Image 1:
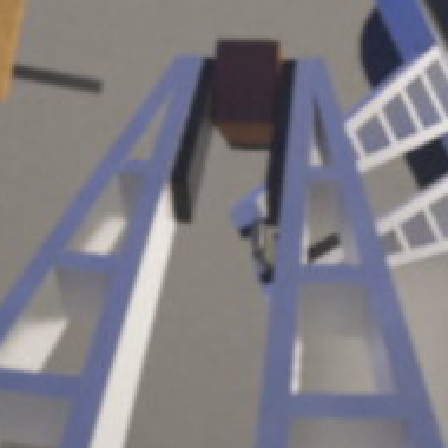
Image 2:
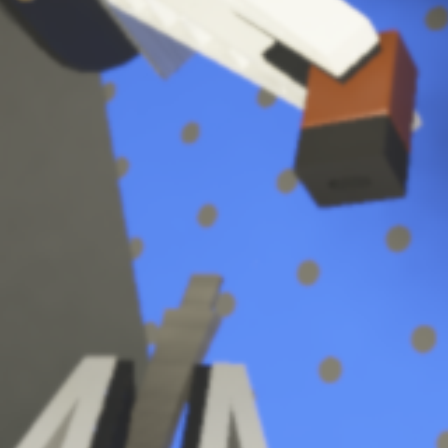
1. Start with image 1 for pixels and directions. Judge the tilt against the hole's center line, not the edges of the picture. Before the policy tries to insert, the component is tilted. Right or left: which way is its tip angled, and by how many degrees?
Left, 2 degrees

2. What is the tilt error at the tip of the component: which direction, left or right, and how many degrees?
Left, 2°

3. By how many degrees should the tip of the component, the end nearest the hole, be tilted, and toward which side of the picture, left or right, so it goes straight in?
2° to the right

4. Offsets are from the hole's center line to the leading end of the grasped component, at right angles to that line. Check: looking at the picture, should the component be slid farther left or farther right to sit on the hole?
Farther right

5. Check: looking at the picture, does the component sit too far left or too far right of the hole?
Too far left

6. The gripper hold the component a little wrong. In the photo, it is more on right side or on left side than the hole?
Left side

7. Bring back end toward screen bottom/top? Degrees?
Toward screen top, 8°

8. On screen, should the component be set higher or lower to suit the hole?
higher
